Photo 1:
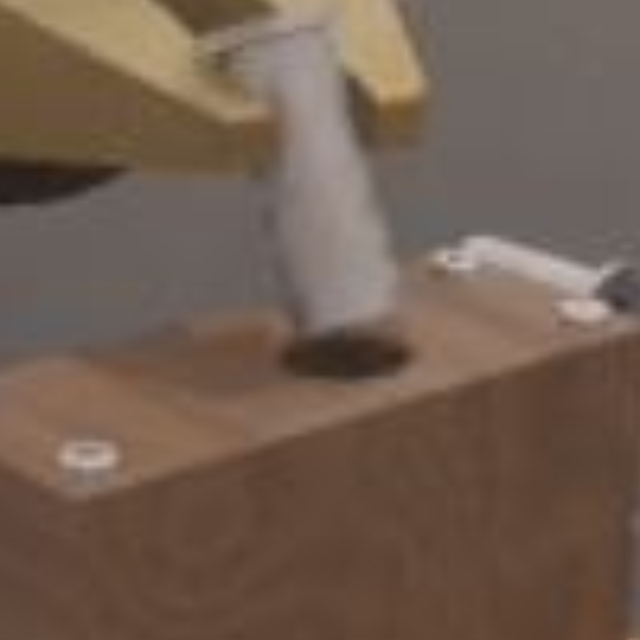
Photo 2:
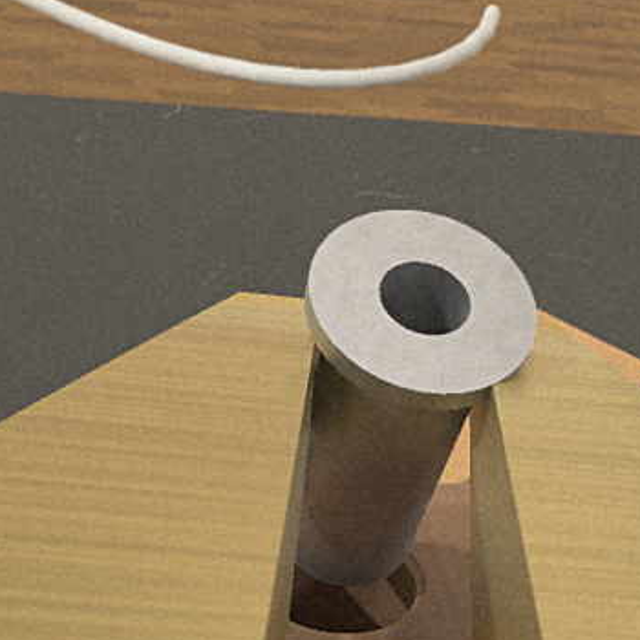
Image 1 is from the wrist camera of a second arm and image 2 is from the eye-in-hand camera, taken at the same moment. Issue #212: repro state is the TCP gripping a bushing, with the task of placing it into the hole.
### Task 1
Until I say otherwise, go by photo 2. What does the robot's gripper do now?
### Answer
Swing the bushing's rear end 7.5° left and 22.3° away from the camera, pivoting on its tip. Shift the bushing 1.7 mm toward the camera. Then slide it straight in.
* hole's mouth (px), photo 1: (341, 353)
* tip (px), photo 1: (350, 319)
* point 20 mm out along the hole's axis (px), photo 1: (346, 172)
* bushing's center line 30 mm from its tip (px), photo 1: (272, 40)
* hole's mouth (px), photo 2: (340, 576)
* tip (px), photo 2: (344, 527)
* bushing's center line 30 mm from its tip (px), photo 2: (418, 317)
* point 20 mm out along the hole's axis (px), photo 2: (357, 388)
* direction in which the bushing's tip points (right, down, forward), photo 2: [-0.26, 0.49, 0.83]
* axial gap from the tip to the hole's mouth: 4.4 mm
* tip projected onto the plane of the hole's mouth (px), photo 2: (341, 565)
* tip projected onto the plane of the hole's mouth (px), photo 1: (349, 358)
